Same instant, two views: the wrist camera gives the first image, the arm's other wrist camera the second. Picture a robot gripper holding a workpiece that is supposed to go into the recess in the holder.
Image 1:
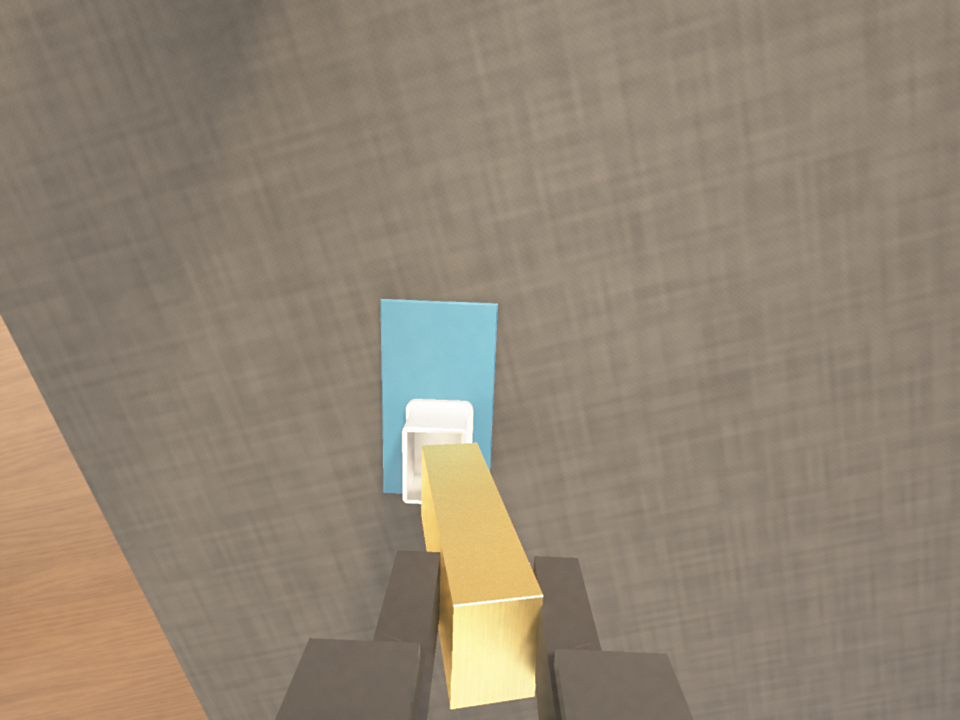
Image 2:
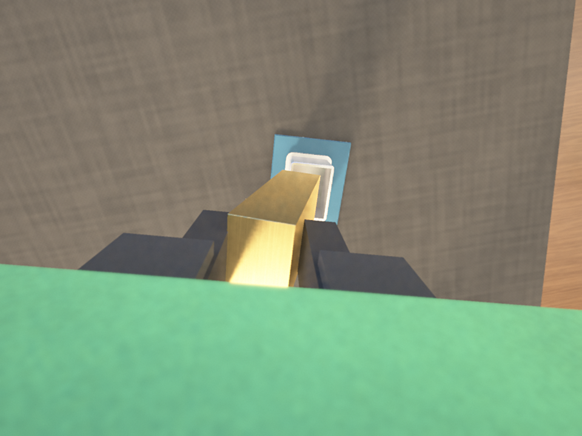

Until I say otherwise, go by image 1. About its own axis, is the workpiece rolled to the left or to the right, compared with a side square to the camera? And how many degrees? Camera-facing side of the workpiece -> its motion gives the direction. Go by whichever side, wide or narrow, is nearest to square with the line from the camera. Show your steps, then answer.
Across its leading end, its midline runs from (421, 481) to (475, 477)
Square to the camera, that would run from (422, 487) to (475, 471)
So it's rolled about 15° to the right
Final answer: 15 degrees right
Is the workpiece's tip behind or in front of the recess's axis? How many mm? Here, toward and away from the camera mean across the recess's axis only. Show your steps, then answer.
Image 1: leading end at (448, 479), recess at (433, 467)
Image 2: leading end at (298, 198), recess at (309, 192)
Let g be the gap along the axis, d the offset away from image 1's camera, and s the offset to the right in image 1
s ≈ 6.4 mm
In image 1 it looks 3.0 mm out along the axis: 0.48 g + 0.88 d - 0.03 s = 3.0
In image 2 it looks 1.2 mm out along the axis: 0.27 g - 0.8 d - 0.54 s = 1.2
Solving: g = 10.7 mm, d = -2.2 mm
Final answer: 2.2 mm in front
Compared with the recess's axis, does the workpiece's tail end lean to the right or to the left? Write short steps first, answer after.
Leading end at (448, 479)
50 mm back along its center line: (473, 571)
If it were straight, that would be at (435, 572)
The difference has a component of 38.1 px to the right
At about 3.7 px/mm, that's 38.1 / 3.7 = 10.3 mm
Its tail end leans asin(10.3 / 50) = 12° that way, so its leading end points to the left
Final answer: Right
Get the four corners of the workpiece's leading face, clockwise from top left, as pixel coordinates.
(421, 445), (476, 442), (474, 511), (421, 515)
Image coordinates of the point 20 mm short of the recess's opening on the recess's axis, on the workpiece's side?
(427, 495)
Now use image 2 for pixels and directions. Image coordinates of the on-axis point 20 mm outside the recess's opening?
(312, 202)
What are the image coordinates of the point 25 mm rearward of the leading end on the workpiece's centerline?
(289, 212)
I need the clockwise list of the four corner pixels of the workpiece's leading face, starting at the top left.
(282, 169), (320, 175), (313, 226), (277, 220)
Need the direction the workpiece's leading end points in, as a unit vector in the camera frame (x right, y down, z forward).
[0.18, -0.31, 0.94]
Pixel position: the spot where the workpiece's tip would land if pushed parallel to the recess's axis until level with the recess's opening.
(297, 193)
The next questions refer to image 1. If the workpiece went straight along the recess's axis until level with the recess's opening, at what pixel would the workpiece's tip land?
(451, 465)
